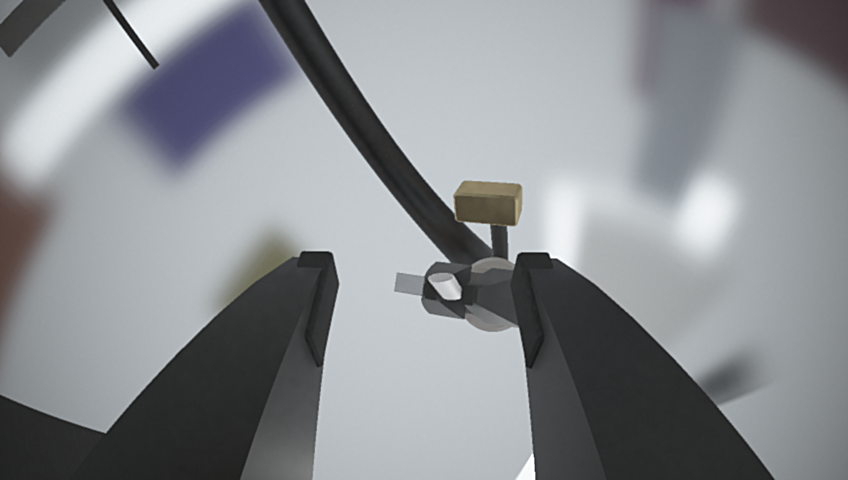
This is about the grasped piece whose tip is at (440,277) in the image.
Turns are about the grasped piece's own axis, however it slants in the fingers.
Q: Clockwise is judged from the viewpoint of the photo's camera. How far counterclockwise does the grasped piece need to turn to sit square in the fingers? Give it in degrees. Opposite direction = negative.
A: -13
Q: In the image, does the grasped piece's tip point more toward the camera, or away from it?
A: toward
